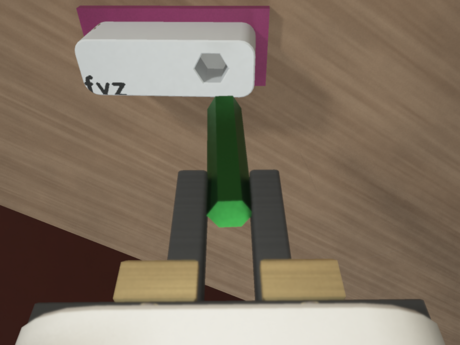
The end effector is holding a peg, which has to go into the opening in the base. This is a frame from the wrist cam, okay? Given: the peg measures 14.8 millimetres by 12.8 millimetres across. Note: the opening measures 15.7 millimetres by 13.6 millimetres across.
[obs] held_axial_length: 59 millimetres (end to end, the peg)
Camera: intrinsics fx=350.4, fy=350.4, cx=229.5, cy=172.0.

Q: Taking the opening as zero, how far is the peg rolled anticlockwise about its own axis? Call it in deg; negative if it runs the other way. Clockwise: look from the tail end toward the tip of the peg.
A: -1
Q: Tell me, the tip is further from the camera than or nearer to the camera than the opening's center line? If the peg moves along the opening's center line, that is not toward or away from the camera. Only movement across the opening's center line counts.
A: further
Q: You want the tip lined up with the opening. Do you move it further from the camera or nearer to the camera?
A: nearer
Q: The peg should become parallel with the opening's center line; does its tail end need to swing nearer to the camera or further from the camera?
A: nearer
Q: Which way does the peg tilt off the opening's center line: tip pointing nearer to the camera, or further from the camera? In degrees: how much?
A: nearer, 3°
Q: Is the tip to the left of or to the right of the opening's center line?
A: right
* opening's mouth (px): x=211, y=69
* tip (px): x=224, y=108
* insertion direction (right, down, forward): [0.06, -0.63, 0.77]
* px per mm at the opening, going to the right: 2.2
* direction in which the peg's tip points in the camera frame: [-0.04, -0.70, 0.72]
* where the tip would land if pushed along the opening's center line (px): x=227, y=91
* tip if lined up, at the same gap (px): x=207, y=85
